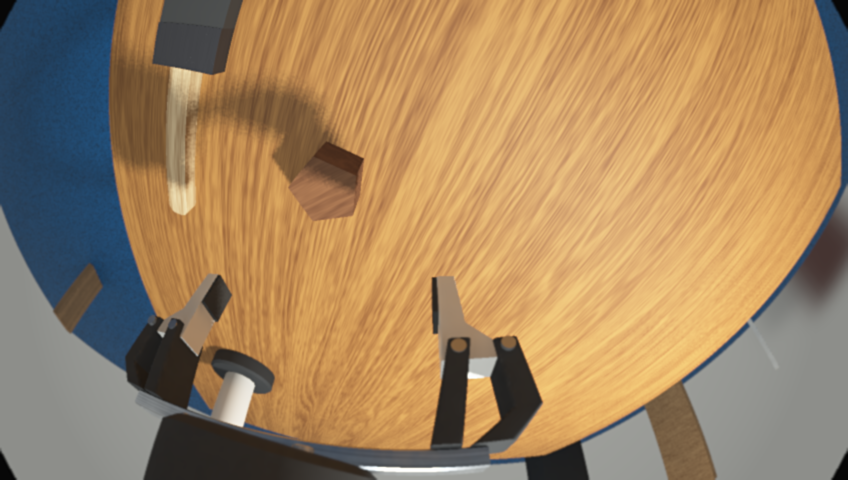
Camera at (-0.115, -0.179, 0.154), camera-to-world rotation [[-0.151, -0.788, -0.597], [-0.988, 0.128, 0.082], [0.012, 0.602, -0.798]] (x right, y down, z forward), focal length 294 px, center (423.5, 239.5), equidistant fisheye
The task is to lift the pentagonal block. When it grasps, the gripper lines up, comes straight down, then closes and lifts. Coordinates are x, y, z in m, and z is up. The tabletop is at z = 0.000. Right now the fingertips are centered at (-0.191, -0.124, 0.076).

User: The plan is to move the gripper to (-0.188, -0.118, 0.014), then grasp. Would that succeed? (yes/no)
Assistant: yes

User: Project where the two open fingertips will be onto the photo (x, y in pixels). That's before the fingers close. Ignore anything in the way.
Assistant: (263, 209) and (414, 203)
